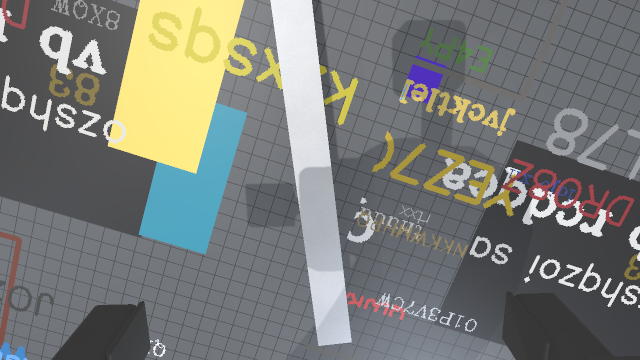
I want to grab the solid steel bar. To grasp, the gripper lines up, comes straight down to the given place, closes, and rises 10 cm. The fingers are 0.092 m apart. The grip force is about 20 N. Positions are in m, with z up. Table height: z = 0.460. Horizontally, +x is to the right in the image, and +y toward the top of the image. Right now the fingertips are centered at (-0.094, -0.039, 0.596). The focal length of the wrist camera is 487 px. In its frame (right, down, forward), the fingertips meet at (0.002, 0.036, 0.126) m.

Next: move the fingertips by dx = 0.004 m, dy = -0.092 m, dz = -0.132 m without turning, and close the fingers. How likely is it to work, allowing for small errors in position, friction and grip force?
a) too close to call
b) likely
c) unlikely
a

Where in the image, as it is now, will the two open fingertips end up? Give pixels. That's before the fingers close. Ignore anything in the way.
(245, 335) and (406, 330)
